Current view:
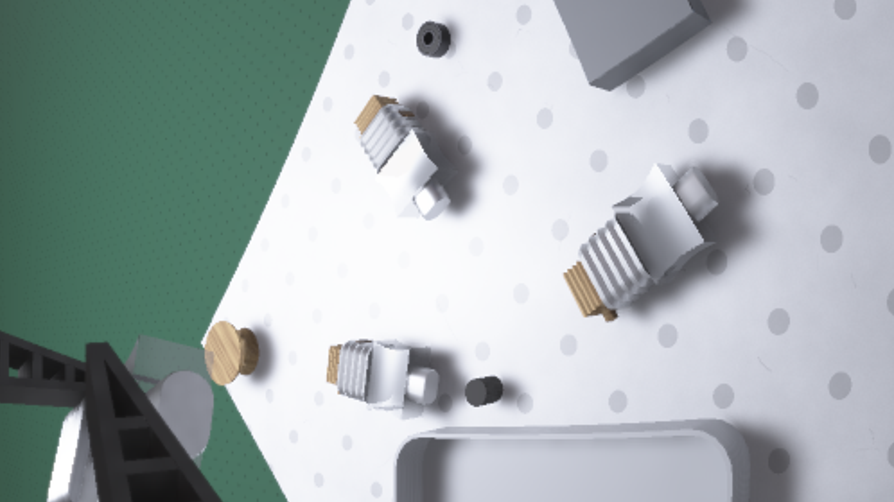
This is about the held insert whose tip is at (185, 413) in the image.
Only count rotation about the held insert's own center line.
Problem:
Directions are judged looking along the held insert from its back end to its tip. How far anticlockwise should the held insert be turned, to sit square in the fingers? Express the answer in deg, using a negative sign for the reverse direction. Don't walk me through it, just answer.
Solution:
-12
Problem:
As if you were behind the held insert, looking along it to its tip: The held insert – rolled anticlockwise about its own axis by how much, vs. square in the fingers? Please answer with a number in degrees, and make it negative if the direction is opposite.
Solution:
12
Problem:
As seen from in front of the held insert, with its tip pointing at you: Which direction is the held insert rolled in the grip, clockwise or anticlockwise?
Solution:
Clockwise
